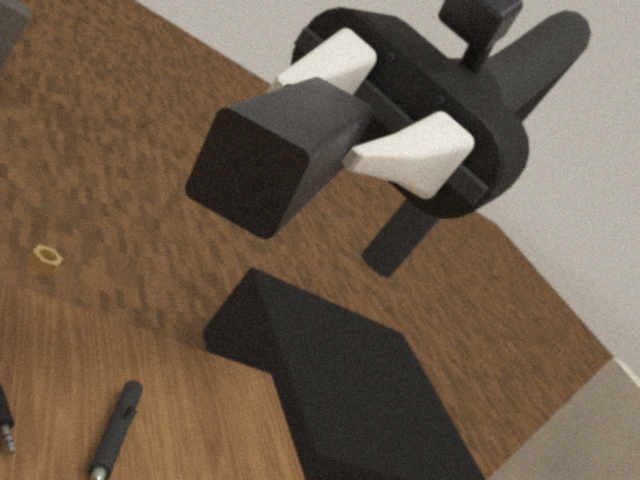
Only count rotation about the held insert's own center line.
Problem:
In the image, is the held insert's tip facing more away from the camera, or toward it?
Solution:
Toward

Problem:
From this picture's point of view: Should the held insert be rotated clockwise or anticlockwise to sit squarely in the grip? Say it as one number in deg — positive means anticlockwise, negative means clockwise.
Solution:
-10.5

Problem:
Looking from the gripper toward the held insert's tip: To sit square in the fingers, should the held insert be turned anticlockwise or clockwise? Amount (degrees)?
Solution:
10.5 deg anticlockwise
